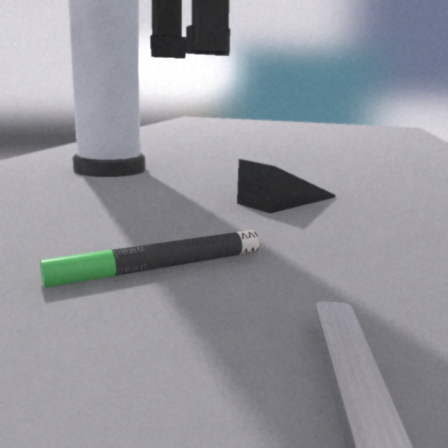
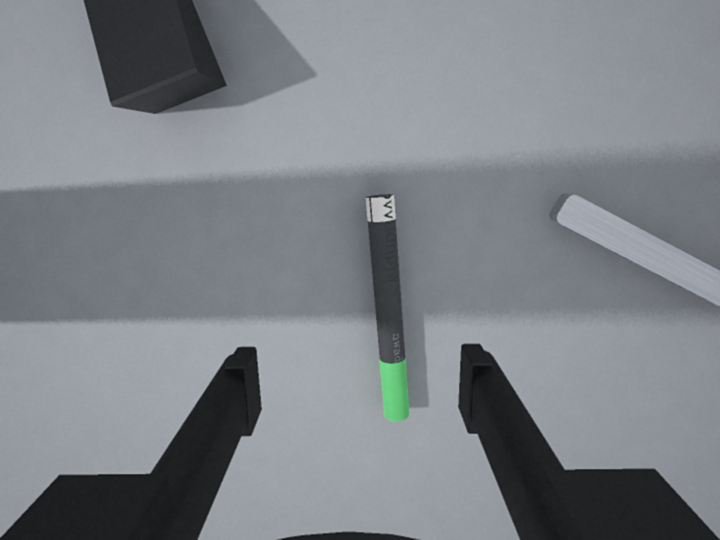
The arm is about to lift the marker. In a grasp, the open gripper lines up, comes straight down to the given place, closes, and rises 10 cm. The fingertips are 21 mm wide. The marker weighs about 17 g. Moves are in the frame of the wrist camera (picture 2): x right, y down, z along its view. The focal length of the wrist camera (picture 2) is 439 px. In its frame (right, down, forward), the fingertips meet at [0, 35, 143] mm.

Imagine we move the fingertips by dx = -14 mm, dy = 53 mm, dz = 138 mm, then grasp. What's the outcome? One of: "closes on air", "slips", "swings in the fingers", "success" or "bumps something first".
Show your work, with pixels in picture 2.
Open fingertips: [287, 409] and [388, 407]
Their height above the table: 10 mm
Way in: a finger hits the marker at [395, 397].
Answer: bumps something first

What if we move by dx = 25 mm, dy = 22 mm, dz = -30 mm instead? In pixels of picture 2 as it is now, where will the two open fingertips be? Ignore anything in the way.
[330, 492] and [582, 490]

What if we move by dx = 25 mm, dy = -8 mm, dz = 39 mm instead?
[340, 336] and [497, 333]

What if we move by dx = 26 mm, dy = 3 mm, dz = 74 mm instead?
[345, 347] and [477, 345]

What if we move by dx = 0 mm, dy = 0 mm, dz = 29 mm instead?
[276, 360] and [442, 358]
